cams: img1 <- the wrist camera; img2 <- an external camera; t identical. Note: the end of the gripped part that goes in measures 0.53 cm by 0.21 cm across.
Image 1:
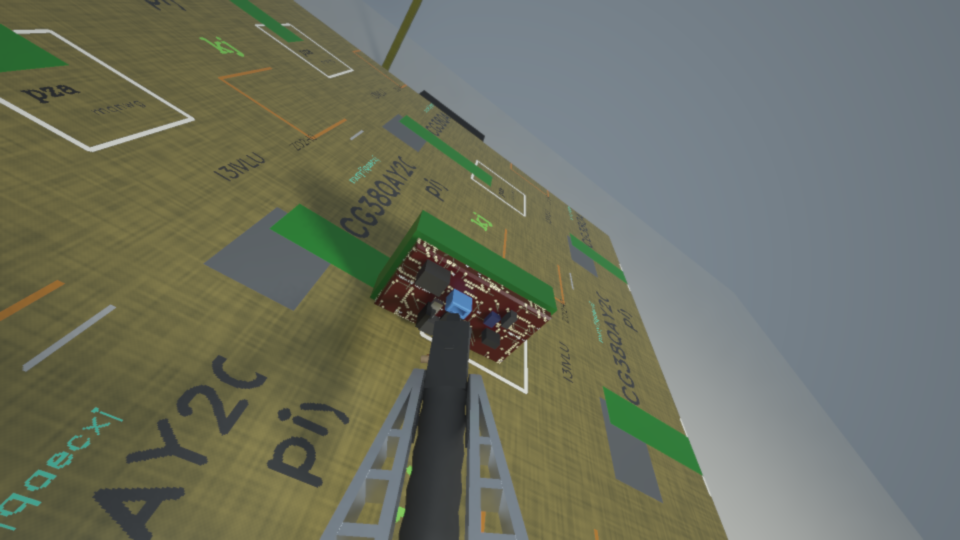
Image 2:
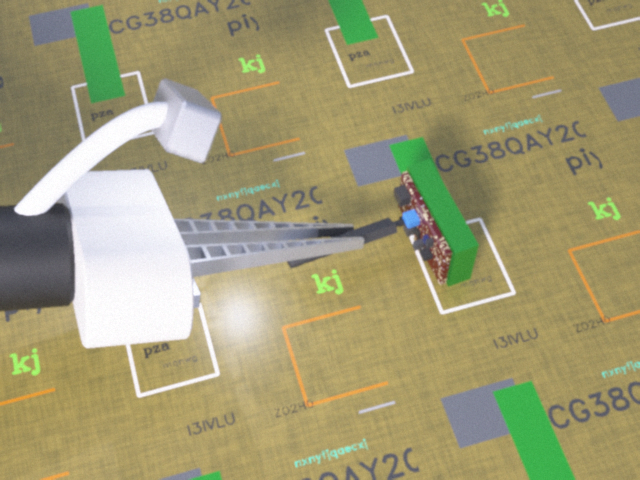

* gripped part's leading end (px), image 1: (454, 314)
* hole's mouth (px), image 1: (458, 311)
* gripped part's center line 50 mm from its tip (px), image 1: (440, 435)
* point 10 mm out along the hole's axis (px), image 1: (456, 329)
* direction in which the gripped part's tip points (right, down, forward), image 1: [0.03, -0.61, 0.79]
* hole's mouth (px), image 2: (405, 220)
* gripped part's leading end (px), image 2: (402, 221)
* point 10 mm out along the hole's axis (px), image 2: (391, 225)
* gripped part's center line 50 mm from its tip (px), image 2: (331, 246)
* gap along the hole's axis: 0.13 cm
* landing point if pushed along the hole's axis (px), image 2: (404, 220)
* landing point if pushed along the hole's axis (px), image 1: (454, 311)

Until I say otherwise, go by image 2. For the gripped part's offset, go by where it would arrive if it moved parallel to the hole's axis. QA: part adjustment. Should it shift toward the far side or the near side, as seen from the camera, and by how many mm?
Near side, 1.5 mm

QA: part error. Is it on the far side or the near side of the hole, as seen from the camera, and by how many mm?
Far side, 1.5 mm

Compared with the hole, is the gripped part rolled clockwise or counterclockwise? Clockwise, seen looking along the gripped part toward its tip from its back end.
counterclockwise

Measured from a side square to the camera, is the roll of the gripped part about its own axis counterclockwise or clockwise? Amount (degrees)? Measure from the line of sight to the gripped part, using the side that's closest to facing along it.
Hard to tell from this view: probably between 73° clockwise and 16° clockwise. I'd look again from closer, or from another side.

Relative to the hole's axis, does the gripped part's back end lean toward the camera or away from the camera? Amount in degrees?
0°

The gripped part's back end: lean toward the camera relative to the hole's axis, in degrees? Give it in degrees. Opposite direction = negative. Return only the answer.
0

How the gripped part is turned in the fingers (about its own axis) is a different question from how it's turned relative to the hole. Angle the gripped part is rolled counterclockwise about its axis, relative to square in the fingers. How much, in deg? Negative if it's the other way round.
8

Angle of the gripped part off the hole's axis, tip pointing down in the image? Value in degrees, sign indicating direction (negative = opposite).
0

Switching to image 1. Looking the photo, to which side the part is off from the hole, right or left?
Left

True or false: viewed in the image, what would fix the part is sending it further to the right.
True
